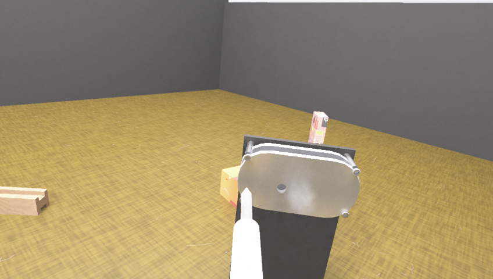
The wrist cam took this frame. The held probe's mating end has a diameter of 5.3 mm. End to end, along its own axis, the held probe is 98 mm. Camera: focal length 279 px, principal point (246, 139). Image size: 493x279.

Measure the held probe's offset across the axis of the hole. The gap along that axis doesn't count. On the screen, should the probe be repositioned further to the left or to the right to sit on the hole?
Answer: It should be repositioned further to the right.
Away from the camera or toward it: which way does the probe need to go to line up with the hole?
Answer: away
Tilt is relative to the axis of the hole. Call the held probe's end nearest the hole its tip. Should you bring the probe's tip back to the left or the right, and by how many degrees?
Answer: The right, 5°
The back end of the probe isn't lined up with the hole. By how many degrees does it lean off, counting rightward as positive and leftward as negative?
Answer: +5°
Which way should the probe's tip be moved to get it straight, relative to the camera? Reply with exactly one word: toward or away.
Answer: toward
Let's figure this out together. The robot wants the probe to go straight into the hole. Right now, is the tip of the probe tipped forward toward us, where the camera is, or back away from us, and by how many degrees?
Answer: Back away from us, 3 degrees.
